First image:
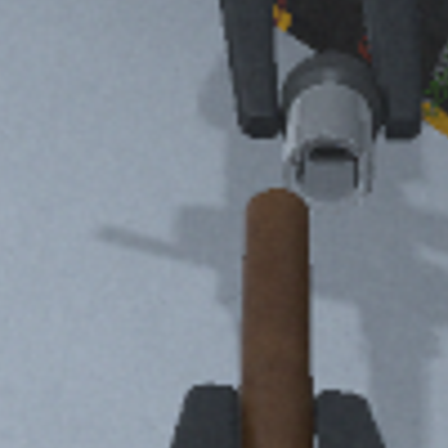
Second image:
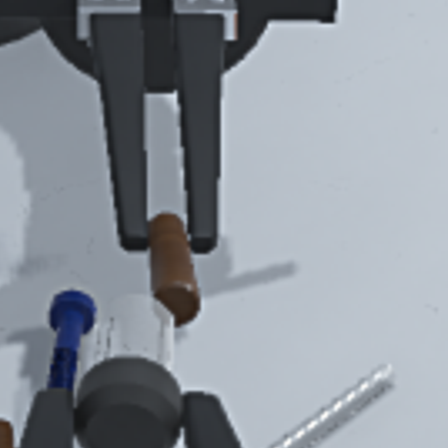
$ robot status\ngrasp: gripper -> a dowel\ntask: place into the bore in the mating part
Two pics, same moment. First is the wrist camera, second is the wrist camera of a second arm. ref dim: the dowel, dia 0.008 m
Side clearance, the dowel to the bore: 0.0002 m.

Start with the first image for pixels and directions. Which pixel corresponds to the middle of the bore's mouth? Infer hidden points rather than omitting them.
(328, 176)
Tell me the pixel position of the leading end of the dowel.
(276, 210)
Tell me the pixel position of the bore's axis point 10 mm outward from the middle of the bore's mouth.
(326, 210)
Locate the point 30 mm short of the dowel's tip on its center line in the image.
(275, 382)
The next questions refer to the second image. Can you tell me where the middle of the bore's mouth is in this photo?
(136, 325)
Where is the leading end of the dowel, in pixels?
(176, 305)
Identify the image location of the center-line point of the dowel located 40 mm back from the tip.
(167, 239)
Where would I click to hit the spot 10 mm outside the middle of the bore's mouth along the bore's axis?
(139, 293)
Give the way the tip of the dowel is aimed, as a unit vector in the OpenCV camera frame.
[-0.04, 0.25, -0.97]
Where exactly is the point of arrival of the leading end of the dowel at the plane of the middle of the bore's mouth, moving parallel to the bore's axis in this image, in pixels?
(175, 333)
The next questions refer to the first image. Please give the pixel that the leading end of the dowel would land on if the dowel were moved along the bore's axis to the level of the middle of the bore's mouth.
(280, 180)
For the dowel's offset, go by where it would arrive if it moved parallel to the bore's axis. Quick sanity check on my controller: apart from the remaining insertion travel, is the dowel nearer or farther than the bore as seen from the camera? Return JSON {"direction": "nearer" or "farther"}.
{"direction": "farther"}
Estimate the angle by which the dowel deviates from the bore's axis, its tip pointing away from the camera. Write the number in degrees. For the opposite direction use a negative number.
-11.8
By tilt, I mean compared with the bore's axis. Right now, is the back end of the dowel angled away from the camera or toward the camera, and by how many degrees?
Away from the camera, 11.8 degrees
